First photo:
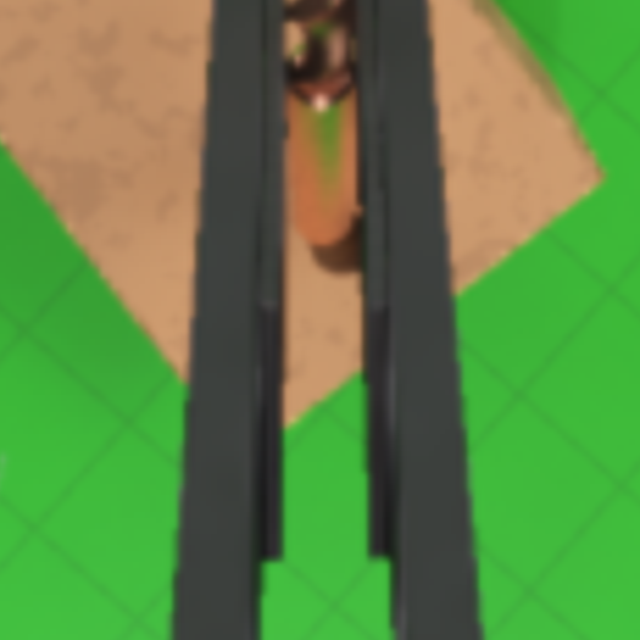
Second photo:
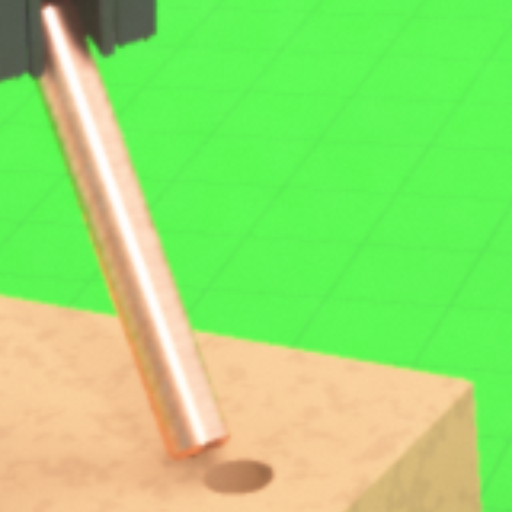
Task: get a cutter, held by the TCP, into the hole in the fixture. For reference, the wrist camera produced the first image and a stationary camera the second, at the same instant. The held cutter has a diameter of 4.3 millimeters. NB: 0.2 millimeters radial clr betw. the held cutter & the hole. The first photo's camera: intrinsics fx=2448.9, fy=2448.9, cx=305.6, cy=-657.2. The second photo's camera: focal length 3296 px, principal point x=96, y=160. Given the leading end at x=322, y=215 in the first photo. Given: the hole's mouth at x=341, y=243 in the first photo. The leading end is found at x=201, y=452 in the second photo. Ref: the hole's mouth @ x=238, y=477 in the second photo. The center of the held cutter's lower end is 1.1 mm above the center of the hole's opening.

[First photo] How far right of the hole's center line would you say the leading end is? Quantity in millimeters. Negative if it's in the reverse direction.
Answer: -1.0
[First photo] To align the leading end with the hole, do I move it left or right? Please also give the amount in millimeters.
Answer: right, 1.0 mm
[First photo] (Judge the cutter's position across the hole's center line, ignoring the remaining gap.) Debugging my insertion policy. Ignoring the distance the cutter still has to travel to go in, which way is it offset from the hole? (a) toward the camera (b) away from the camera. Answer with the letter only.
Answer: a
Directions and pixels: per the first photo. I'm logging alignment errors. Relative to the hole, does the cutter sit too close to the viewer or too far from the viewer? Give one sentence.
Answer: It sits too close to the viewer.
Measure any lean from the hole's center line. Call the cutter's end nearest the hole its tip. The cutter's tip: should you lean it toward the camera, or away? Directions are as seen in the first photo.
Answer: toward
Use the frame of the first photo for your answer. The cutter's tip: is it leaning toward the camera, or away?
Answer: away
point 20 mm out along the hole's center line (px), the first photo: x=363, y=354
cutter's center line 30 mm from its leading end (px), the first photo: x=320, y=74
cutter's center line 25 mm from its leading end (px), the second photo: x=72, y=92
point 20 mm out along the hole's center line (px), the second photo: x=211, y=192
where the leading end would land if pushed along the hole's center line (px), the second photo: x=203, y=467
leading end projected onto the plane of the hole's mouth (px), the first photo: x=321, y=210
